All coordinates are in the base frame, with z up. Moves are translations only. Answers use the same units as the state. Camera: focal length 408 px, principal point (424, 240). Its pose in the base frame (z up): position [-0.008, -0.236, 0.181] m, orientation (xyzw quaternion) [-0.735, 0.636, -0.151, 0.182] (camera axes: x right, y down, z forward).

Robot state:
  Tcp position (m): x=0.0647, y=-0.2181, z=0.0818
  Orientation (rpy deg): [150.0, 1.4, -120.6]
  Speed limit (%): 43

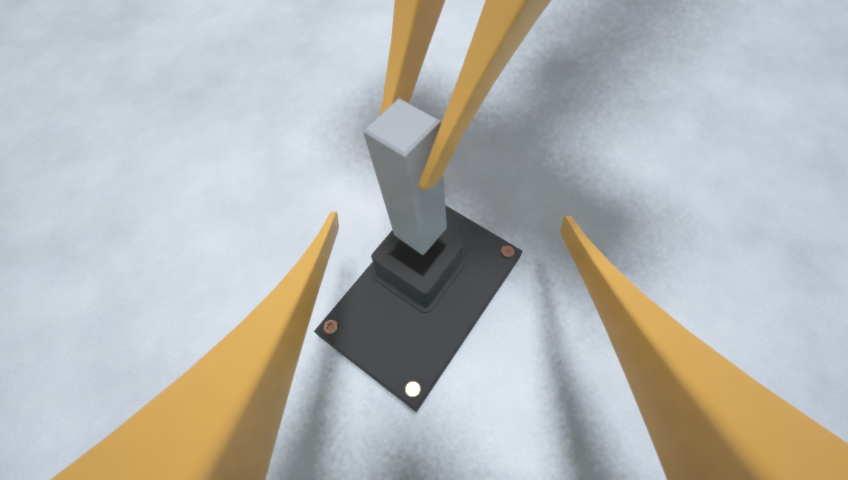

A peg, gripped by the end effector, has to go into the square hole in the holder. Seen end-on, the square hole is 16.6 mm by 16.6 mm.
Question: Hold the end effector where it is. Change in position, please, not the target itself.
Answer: x=0.0000, y=0.0000, z=0.0000
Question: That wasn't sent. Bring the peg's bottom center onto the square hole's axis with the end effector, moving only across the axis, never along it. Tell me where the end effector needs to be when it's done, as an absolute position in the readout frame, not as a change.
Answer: x=0.0628, y=-0.2172, z=0.0818
